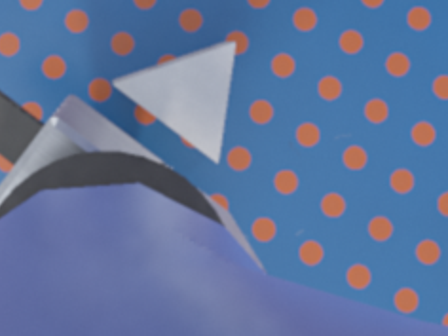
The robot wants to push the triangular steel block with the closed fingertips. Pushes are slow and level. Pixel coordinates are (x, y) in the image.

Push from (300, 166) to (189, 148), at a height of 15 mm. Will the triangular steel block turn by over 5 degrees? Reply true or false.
true
